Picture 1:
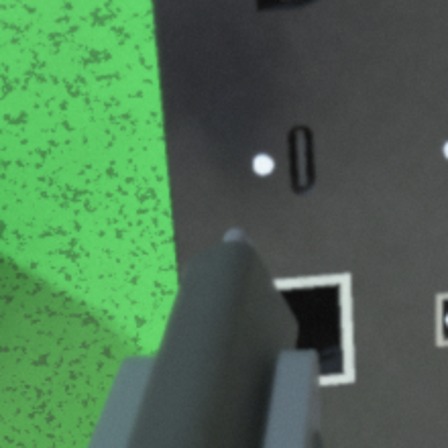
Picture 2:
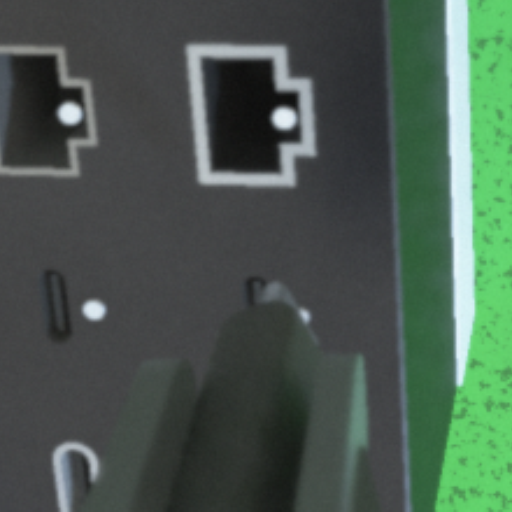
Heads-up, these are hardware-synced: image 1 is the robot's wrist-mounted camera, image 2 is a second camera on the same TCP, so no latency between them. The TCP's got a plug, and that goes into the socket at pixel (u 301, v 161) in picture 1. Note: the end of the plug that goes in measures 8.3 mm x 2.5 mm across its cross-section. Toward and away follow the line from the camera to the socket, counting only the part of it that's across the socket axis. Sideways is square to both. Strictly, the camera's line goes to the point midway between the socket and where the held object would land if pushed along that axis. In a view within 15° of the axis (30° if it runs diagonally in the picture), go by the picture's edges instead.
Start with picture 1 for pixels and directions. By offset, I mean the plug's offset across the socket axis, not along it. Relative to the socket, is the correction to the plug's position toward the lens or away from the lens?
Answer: Toward the lens
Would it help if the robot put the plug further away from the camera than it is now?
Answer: No
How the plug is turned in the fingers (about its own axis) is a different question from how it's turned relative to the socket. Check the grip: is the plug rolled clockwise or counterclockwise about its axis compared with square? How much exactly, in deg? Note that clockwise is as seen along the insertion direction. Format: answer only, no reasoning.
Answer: 23 degrees counterclockwise
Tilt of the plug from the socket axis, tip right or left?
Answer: Right
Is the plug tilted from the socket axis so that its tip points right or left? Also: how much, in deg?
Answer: 7 degrees right
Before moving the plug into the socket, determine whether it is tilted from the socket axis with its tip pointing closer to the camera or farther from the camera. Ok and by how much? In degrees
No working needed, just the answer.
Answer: 0 degrees
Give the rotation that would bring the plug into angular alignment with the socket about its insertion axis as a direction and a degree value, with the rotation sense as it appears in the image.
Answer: clockwise 23 deg
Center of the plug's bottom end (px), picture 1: [250, 260]
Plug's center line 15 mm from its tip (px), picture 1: [231, 344]
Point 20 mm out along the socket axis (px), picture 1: [311, 250]
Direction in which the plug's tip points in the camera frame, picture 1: [-0.02, -0.31, 0.95]
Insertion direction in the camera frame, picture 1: [-0.13, -0.30, 0.94]
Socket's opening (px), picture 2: [257, 314]
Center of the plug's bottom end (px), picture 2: [290, 318]
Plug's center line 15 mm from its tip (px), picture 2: [270, 420]
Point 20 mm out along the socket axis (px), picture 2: [200, 441]
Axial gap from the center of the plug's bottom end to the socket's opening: 10 mm
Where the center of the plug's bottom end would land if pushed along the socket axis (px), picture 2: [313, 262]
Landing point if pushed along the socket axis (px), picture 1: [249, 215]
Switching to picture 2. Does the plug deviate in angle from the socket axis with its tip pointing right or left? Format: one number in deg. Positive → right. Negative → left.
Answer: -6
